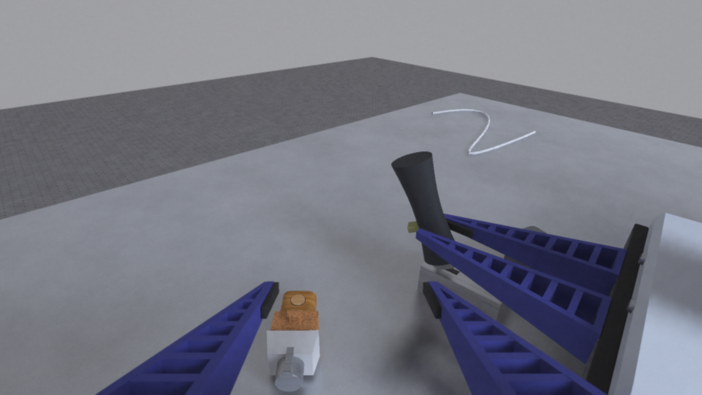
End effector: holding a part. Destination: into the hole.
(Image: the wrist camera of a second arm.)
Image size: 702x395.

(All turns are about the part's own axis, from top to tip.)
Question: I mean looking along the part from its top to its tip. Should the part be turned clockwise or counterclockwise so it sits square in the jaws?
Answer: clockwise
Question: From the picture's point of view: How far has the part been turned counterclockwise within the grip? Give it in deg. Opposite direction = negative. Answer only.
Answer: 22
